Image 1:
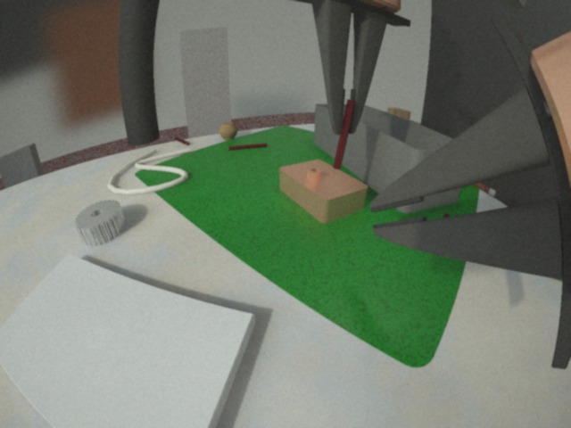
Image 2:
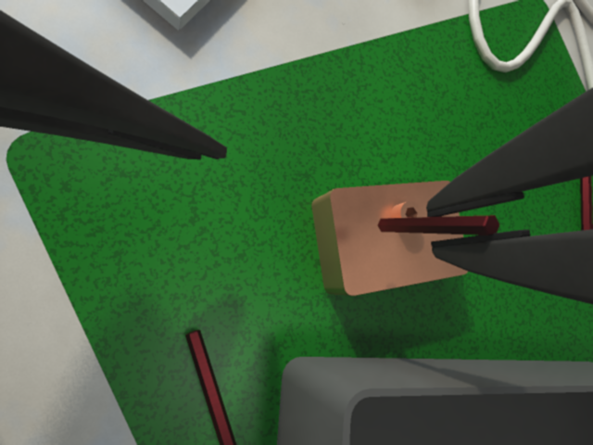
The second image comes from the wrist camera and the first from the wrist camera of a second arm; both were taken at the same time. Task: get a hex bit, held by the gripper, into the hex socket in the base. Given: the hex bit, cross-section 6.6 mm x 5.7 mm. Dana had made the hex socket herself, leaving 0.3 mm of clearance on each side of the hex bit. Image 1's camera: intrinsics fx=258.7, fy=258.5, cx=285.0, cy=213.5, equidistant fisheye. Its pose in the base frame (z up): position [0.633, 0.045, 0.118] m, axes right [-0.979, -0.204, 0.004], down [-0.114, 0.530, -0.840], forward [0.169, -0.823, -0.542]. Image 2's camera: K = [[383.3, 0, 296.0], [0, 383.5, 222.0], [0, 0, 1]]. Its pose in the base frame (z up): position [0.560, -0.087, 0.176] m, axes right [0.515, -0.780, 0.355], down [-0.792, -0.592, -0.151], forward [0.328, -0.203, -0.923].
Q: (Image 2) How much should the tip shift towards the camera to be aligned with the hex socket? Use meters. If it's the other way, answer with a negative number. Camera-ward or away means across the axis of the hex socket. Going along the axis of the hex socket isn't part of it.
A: -0.0232
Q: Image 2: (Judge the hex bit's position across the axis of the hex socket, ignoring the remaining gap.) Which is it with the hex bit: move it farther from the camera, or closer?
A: Move it farther from the camera, 23.2 mm.
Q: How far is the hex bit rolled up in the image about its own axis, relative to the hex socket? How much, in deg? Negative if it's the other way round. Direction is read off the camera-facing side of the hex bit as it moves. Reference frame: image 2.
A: 2.8
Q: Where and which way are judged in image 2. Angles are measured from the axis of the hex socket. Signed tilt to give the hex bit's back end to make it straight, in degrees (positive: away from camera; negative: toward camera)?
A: +2.6°
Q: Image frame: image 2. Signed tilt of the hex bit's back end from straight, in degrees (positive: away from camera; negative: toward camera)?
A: -2.6°
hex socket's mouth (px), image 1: (314, 170)
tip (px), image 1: (336, 168)
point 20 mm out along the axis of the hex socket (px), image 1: (315, 148)
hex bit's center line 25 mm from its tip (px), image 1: (343, 138)
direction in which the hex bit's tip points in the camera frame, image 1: [-0.14, 0.86, 0.49]
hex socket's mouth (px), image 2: (411, 213)
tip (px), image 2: (383, 225)
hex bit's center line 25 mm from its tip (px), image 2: (421, 225)
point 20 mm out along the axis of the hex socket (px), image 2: (441, 205)
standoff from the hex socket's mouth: 0.0093 m
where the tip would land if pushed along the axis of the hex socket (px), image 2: (371, 228)
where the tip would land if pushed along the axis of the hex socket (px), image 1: (335, 178)
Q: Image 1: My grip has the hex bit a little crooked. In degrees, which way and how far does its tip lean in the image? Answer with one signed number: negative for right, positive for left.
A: 7.4°
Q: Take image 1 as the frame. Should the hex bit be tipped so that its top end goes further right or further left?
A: left
